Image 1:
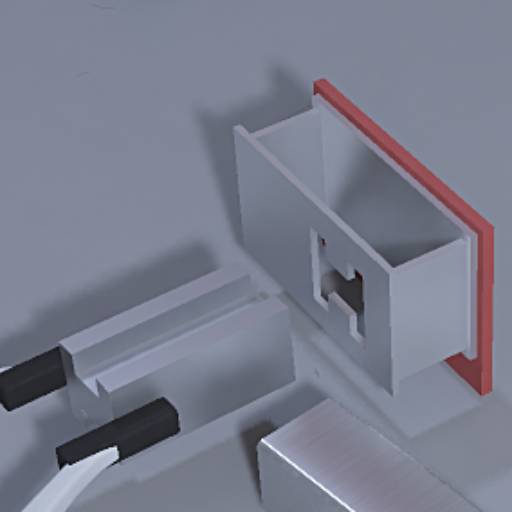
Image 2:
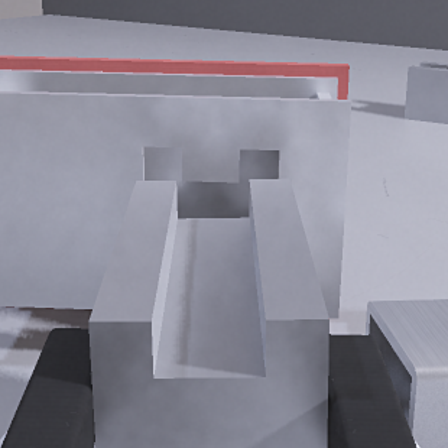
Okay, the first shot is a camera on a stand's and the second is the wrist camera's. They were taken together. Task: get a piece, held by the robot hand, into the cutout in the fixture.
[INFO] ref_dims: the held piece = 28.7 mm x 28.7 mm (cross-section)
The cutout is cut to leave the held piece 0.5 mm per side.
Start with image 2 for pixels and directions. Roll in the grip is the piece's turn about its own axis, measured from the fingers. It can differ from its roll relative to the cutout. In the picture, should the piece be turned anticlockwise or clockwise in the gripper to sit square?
clockwise
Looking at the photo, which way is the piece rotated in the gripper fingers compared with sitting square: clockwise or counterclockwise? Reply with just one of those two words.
counterclockwise
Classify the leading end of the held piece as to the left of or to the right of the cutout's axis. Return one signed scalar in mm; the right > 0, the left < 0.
2
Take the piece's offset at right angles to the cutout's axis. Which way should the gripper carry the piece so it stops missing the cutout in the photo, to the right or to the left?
It should carry it to the left.
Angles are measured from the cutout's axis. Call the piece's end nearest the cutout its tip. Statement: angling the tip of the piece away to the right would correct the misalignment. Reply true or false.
true
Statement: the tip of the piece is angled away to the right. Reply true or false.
false
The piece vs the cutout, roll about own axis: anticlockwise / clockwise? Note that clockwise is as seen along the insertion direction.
Anticlockwise
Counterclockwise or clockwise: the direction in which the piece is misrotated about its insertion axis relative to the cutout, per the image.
counterclockwise
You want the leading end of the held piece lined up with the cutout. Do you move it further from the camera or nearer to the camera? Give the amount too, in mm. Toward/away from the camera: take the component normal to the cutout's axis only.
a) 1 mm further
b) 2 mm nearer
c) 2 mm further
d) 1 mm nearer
c
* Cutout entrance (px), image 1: (337, 287)
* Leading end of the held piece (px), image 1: (266, 321)
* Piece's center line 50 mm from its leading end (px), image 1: (123, 388)
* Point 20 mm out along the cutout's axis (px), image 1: (283, 311)
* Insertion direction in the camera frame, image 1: [0.81, -0.41, 0.42]
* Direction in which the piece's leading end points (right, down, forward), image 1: [0.79, -0.43, 0.44]
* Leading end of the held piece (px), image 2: (214, 252)
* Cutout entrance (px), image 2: (209, 213)
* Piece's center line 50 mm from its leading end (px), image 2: (211, 382)
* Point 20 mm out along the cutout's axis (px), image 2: (205, 245)
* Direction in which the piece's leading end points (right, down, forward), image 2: [0.02, -0.25, 0.97]
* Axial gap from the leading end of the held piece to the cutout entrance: 27 mm
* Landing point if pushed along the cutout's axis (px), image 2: (219, 208)
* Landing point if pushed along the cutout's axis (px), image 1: (341, 287)
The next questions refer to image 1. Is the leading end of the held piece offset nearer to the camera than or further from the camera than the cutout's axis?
Nearer
